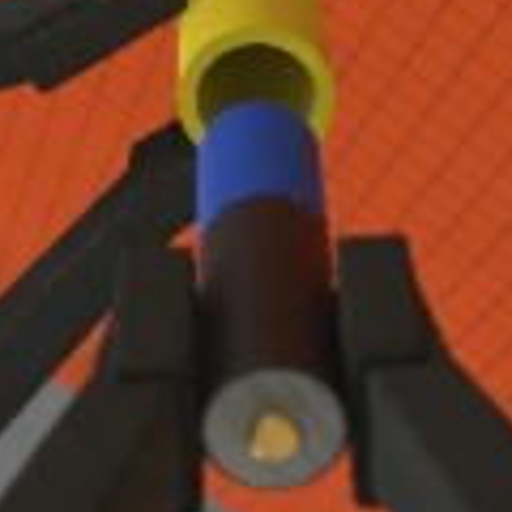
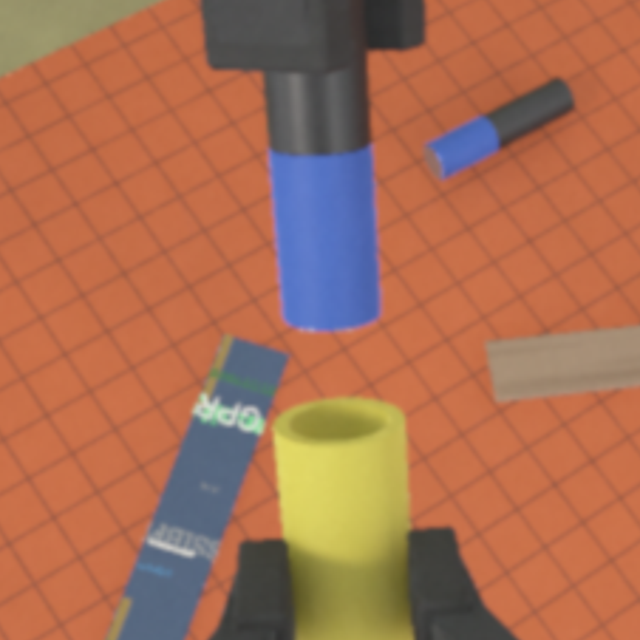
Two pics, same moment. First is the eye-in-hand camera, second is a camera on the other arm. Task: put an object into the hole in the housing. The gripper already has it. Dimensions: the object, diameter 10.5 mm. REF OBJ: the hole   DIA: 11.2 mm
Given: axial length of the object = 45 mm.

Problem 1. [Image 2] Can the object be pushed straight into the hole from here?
Yes. It's lined up and straight, so guide it straight in.
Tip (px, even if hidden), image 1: (259, 154)
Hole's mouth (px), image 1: (256, 99)
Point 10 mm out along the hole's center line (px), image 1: (259, 145)
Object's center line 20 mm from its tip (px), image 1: (265, 263)
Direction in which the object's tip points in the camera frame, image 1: [-0.09, -0.45, 0.89]
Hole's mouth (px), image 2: (339, 421)
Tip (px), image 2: (332, 317)
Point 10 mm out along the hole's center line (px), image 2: (333, 334)
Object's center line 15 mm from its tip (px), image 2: (322, 176)
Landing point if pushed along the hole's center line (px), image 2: (339, 421)
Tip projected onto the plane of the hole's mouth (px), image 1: (256, 99)
